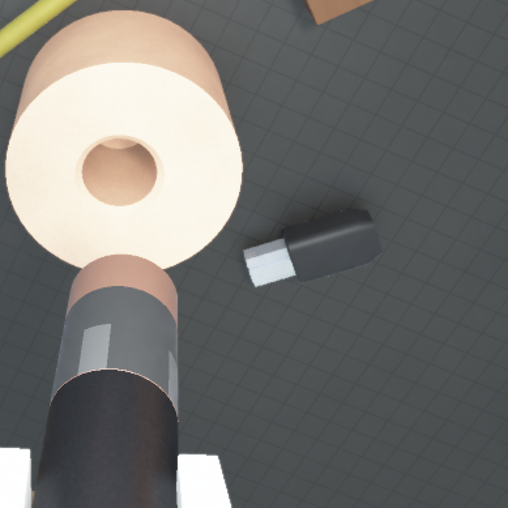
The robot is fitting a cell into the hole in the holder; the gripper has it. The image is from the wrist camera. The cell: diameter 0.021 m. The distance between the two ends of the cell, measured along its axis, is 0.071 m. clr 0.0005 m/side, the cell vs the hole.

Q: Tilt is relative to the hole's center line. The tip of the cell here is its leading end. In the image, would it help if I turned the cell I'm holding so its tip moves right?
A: No
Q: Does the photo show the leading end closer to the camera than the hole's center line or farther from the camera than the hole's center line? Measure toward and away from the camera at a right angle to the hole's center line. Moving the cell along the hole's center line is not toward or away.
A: Closer
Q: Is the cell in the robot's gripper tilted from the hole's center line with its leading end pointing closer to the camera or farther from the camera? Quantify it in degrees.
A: Closer, 1.2°
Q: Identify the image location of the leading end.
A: [123, 299]
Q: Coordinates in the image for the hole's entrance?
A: [119, 175]
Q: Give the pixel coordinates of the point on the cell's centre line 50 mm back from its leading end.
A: [106, 493]
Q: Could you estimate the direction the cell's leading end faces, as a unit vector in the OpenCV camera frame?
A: [0.11, -0.41, 0.90]
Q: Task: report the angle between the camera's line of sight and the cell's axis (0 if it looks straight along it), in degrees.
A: 34.6°
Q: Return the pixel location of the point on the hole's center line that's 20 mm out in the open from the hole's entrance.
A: [119, 208]
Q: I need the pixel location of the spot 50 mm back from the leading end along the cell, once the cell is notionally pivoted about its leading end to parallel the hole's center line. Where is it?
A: [126, 489]
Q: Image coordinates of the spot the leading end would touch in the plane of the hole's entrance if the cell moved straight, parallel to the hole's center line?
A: [121, 120]
